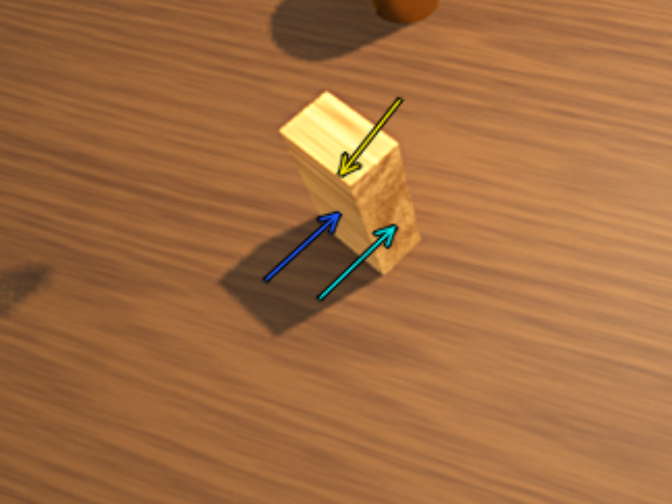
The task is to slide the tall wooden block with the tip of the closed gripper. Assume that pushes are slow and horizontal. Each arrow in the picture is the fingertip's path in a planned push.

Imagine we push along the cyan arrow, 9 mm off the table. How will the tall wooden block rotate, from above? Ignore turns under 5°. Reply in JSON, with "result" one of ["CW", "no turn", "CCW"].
{"result": "CCW"}
